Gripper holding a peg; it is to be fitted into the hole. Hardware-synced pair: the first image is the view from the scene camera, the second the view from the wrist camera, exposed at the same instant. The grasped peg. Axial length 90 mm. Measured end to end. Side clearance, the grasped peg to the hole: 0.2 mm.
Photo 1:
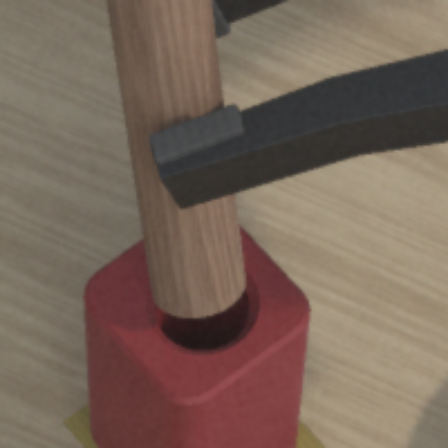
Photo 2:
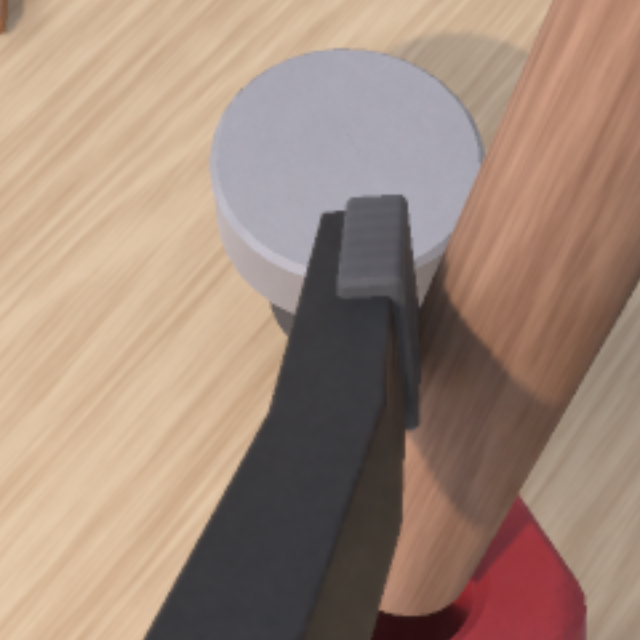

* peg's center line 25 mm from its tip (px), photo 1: (183, 175)
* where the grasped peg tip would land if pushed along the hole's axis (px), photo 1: (198, 302)
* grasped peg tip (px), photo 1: (198, 286)
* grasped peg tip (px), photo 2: (398, 550)
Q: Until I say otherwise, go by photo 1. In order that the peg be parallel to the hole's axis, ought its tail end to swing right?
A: yes
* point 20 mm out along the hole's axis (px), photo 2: (380, 481)
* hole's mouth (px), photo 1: (202, 304)
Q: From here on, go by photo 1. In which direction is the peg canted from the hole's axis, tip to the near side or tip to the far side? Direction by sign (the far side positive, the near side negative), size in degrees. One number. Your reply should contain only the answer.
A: -20
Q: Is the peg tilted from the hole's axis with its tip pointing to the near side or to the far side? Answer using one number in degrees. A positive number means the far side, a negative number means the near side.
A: -20
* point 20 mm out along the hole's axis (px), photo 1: (204, 248)
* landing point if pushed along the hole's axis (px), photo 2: (403, 579)
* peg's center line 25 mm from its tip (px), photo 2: (469, 407)
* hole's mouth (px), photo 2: (398, 584)
